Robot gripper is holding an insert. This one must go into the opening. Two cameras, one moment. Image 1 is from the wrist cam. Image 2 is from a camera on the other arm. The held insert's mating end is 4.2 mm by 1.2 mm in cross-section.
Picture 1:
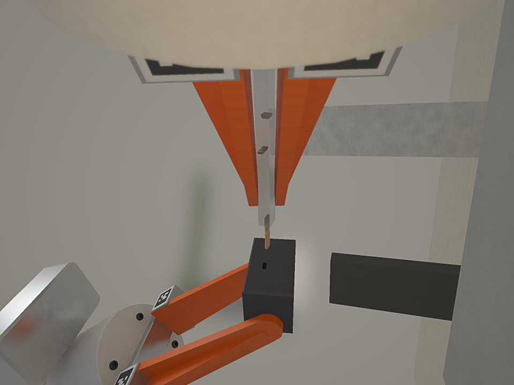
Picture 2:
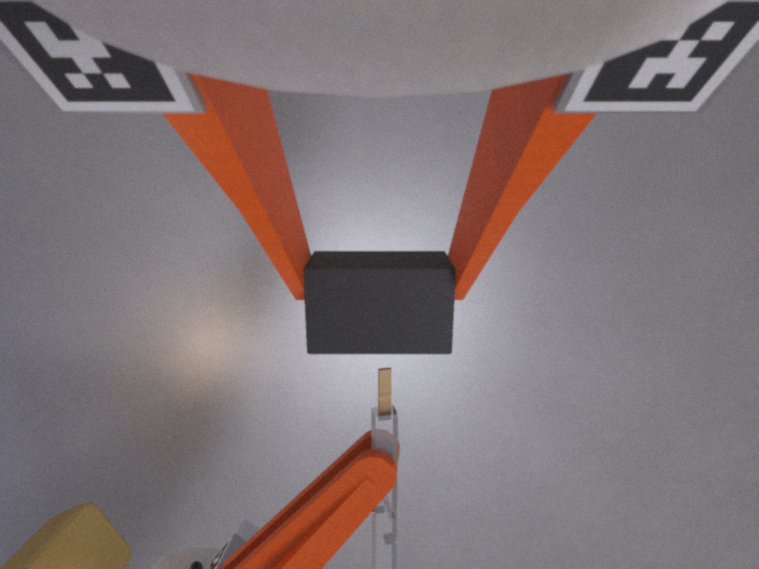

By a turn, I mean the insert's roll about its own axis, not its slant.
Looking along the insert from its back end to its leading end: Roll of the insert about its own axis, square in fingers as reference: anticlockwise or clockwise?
Clockwise

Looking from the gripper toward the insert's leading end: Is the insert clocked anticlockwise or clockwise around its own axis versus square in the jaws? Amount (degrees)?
Clockwise, 21°
